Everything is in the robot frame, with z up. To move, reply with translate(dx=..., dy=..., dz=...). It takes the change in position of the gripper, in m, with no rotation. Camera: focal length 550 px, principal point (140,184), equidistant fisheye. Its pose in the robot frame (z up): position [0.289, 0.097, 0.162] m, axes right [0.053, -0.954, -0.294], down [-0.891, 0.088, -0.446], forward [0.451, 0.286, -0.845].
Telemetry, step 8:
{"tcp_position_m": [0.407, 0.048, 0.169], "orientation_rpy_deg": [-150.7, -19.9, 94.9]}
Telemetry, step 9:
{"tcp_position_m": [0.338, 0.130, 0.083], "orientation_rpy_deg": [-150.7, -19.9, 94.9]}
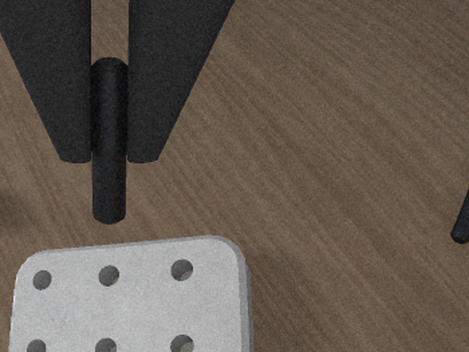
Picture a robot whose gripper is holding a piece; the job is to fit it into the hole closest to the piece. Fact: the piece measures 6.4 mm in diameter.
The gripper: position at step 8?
[0.407, 0.048, 0.169]
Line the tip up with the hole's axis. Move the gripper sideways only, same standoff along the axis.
translate(dx=0.008, dy=-0.001, dz=0.000)
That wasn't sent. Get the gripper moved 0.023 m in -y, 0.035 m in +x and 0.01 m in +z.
translate(dx=0.035, dy=-0.023, dz=0.010)
